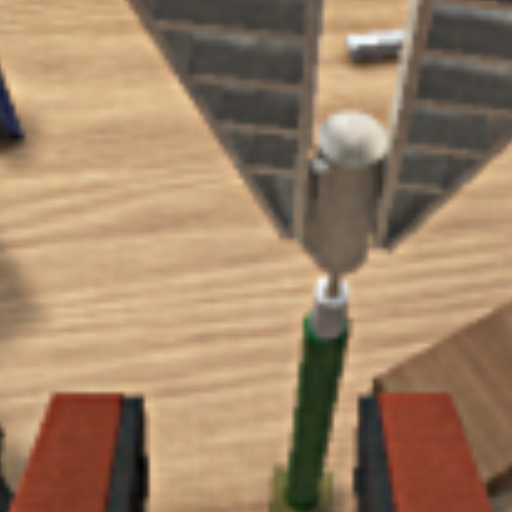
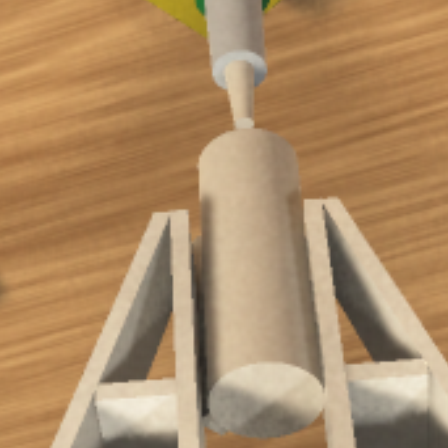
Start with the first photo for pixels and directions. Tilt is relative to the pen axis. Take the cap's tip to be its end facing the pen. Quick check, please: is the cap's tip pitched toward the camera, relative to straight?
Yes
